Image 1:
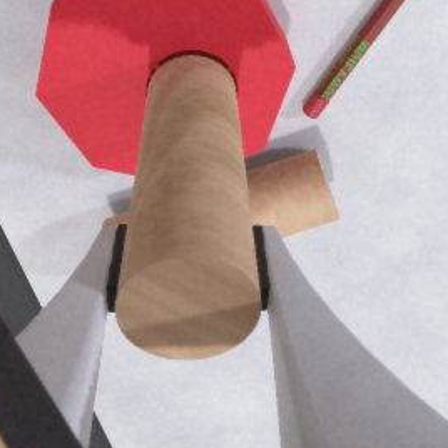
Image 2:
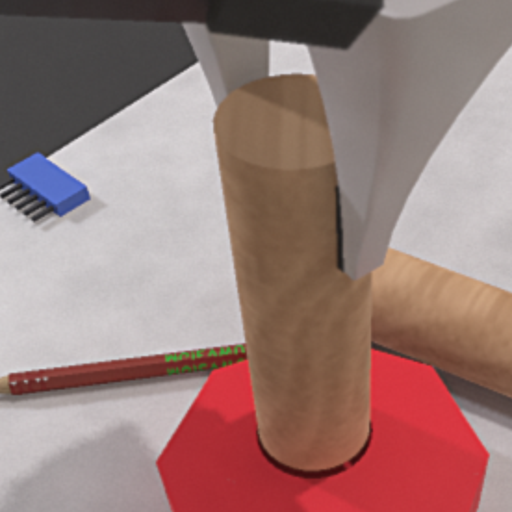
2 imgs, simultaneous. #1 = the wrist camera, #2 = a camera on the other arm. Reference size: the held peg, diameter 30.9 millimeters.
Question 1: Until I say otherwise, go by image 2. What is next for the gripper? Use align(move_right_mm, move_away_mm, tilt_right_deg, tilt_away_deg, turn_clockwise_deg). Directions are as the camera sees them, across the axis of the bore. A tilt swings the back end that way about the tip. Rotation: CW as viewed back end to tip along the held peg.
align(0.0, 0.0, 0, 0, 0)
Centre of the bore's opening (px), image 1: (192, 91)
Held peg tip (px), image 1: (192, 95)
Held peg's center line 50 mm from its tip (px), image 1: (190, 181)
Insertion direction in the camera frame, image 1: [-0.07, -0.47, 0.88]
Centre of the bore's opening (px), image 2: (314, 430)
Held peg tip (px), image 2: (314, 424)
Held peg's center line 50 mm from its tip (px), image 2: (305, 293)
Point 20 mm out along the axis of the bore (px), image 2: (311, 384)
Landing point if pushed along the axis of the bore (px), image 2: (314, 430)
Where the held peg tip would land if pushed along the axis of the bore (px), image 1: (192, 91)
